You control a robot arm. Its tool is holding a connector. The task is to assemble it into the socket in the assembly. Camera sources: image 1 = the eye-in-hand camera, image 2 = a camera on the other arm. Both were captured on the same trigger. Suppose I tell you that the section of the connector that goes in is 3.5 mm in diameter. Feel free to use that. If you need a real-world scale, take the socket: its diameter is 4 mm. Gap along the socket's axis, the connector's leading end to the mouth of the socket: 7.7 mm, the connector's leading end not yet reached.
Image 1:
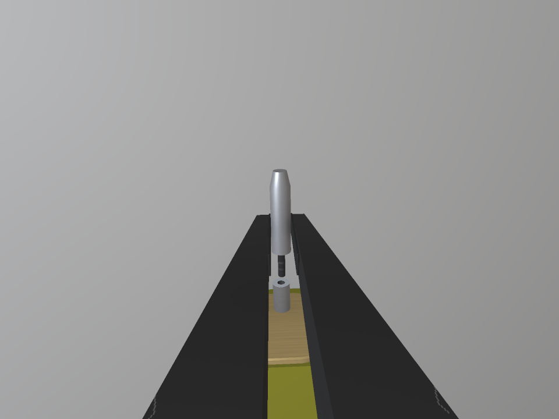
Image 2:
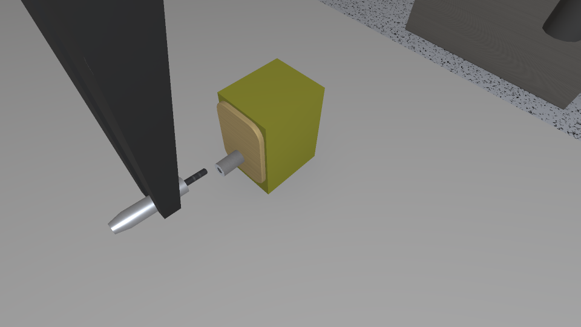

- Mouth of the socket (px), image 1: [281, 282]
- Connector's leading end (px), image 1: [281, 275]
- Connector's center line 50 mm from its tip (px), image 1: [279, 176]
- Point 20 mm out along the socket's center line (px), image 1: [279, 246]
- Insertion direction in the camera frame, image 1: [0.03, 0.96, 0.28]
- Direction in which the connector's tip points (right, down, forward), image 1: [0.02, 0.93, 0.36]
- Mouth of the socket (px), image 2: [219, 170]
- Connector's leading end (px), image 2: [206, 170]
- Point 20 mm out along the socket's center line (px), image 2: [190, 191]
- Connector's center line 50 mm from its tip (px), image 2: [116, 226]
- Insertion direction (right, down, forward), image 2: [0.69, -0.56, 0.45]
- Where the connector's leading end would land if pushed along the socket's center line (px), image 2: [217, 162]
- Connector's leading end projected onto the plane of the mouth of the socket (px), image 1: [282, 289]
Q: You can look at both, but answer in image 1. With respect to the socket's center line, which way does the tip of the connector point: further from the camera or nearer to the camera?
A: Further
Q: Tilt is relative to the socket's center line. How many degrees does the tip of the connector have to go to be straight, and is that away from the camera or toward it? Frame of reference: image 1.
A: 4°, toward the camera
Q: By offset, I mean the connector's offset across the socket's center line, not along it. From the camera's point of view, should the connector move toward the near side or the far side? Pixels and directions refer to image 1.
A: Toward the far side.
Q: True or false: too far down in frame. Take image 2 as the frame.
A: False
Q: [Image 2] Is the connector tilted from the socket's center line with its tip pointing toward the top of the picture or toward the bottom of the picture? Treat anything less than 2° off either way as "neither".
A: Down
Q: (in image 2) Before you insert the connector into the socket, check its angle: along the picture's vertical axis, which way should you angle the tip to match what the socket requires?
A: Up
